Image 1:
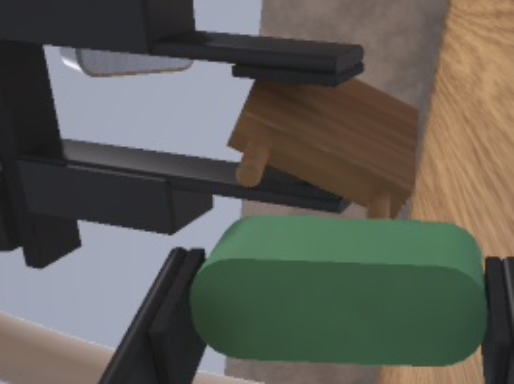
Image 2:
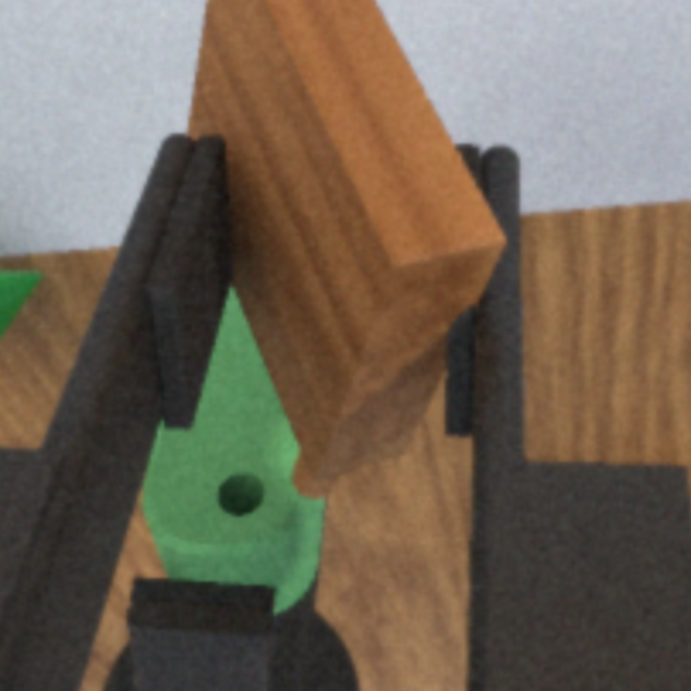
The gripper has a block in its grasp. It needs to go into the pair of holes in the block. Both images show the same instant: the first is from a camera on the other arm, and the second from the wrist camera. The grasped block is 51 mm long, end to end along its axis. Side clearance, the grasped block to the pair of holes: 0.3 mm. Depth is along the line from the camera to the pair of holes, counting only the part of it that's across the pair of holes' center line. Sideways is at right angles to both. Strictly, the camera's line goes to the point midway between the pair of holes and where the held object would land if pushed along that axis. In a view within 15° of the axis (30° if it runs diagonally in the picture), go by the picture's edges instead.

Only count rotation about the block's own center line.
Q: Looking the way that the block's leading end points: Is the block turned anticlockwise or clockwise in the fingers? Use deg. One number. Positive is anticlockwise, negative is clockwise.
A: 27
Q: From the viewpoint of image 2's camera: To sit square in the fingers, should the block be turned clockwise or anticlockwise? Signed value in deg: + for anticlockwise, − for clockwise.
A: -27
